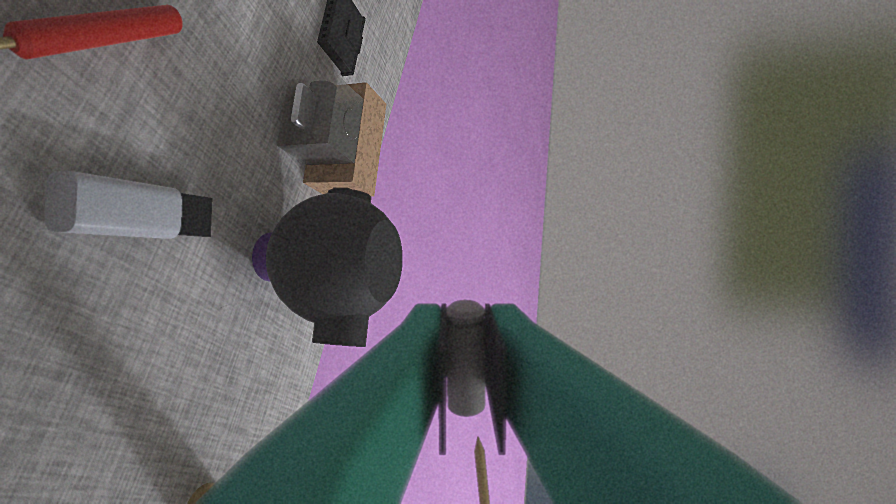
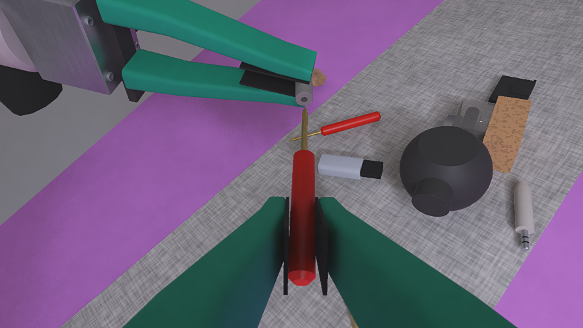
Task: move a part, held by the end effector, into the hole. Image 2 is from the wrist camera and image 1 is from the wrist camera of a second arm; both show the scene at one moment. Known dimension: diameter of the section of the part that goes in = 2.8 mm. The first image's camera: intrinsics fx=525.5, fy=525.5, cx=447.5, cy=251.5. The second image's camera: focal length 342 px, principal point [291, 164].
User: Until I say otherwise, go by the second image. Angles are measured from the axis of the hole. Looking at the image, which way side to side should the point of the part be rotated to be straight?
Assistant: Left
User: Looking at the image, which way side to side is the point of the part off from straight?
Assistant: Right
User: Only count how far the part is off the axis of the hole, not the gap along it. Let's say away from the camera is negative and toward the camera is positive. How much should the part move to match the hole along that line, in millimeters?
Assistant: -3 mm
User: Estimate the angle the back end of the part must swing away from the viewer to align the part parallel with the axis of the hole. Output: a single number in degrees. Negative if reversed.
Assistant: 5
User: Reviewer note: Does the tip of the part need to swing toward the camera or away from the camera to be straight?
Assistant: The tip needs to swing 5° toward the camera.
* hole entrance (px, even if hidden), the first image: [466, 406]
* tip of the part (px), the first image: [478, 436]
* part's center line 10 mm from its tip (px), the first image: [481, 470]
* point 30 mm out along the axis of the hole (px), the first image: [467, 503]
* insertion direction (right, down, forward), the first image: [-0.02, -0.95, -0.31]
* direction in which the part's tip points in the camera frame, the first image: [-0.10, -0.96, -0.27]
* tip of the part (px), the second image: [305, 107]
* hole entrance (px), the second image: [304, 99]
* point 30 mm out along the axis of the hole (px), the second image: [305, 143]
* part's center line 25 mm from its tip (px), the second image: [304, 142]
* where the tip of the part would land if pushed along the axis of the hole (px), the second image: [304, 95]
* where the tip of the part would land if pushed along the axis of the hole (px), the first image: [477, 406]
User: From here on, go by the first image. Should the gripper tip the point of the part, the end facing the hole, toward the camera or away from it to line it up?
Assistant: Toward the camera
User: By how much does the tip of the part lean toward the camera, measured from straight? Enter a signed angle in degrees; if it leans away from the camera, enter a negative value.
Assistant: -2°
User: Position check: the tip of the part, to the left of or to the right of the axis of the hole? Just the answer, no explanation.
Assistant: right
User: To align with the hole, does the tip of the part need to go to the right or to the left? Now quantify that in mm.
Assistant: left, 3 mm
